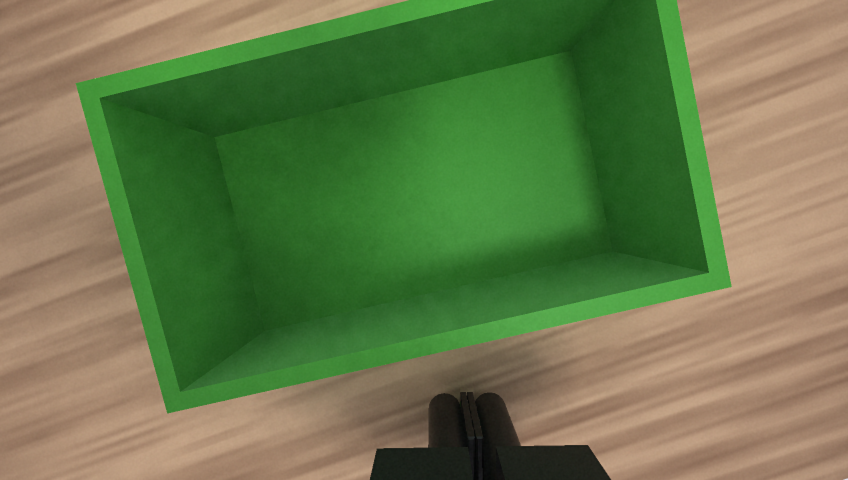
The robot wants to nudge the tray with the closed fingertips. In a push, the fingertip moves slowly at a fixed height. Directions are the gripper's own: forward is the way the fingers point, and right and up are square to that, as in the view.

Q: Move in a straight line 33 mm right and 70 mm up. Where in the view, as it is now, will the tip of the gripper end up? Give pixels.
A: (568, 201)

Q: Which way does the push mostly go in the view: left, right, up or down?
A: up

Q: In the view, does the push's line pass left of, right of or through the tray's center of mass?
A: Right of it

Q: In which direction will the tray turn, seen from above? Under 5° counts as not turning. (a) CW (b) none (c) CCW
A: c
